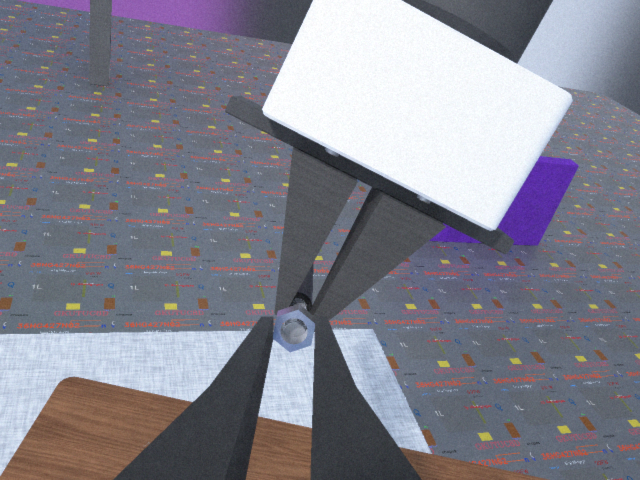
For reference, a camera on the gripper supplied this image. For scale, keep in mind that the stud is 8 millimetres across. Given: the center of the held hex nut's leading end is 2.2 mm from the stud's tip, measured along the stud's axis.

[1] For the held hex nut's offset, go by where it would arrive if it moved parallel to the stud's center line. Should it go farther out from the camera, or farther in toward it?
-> Farther out from the camera, 4 mm.

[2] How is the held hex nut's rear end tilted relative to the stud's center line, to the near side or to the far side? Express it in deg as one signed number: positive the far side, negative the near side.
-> 0
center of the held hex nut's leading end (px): (294, 324)
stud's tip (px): (294, 333)
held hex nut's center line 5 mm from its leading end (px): (294, 329)
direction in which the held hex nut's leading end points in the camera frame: [0.00, -0.18, 0.98]
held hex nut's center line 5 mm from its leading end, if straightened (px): (294, 329)
